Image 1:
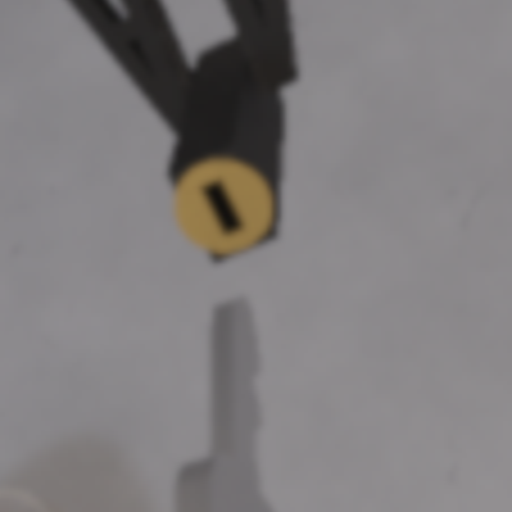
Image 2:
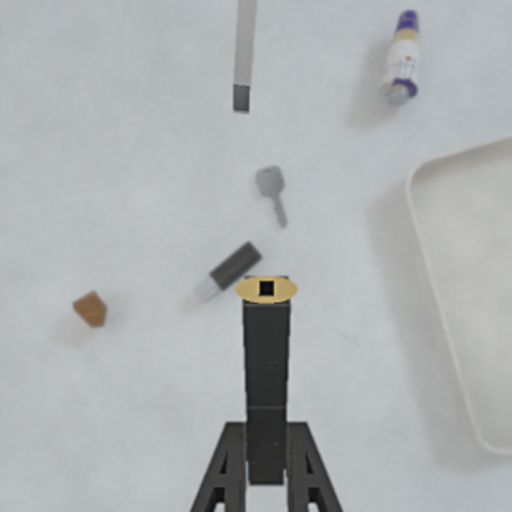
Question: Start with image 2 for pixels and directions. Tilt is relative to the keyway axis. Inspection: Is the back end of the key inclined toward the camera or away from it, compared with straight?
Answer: The back end is inclined 18° away from the camera.
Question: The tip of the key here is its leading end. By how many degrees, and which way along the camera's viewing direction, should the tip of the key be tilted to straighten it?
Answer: 18° away from the camera
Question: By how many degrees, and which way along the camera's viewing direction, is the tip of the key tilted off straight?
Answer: 18° toward the camera
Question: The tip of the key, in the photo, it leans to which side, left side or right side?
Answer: left
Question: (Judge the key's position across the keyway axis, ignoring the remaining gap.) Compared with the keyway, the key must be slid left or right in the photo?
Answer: Right
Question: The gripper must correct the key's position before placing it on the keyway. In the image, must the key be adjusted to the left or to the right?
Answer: To the right
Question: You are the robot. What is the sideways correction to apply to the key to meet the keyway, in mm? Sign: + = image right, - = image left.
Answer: +4.1 mm
